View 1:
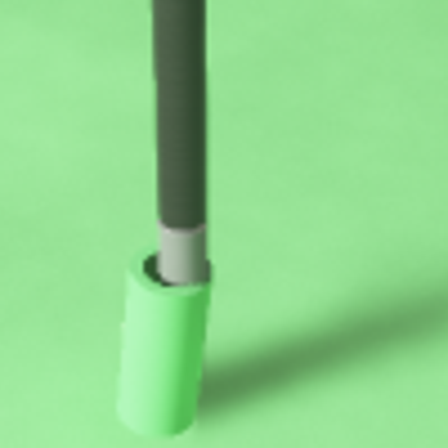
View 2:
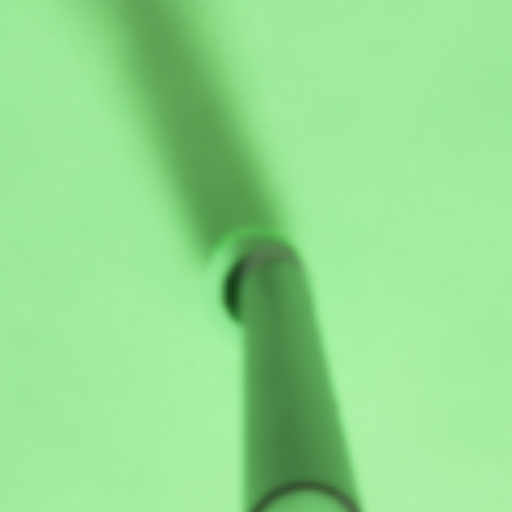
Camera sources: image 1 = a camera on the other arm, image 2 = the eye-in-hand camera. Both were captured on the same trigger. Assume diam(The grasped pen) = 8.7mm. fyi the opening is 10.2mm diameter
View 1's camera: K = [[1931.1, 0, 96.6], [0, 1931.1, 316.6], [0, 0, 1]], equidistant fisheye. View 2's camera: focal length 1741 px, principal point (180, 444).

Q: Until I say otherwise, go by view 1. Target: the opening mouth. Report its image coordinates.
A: (171, 268)
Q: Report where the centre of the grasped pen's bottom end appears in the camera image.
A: (184, 273)
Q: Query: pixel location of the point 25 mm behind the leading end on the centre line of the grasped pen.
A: (182, 159)
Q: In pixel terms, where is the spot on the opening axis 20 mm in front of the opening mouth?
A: (181, 177)
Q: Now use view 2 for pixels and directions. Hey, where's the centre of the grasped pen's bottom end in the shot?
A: (274, 278)
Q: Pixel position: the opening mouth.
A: (259, 292)
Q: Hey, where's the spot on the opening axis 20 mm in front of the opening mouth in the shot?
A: (260, 304)
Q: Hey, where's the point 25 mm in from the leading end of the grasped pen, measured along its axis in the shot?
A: (278, 312)
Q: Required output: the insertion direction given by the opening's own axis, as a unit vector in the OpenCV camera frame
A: [0.04, -0.15, 0.99]
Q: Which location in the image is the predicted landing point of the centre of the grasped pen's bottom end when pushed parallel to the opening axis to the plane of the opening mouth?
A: (274, 277)
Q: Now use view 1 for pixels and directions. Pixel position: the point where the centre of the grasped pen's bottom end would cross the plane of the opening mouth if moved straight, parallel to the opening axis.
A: (183, 275)
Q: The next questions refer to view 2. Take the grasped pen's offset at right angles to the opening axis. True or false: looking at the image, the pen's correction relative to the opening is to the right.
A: False
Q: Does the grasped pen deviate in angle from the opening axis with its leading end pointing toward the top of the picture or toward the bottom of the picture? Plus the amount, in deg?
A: 6° up
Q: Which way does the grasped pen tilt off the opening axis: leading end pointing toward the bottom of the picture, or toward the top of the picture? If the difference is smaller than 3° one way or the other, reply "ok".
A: Up
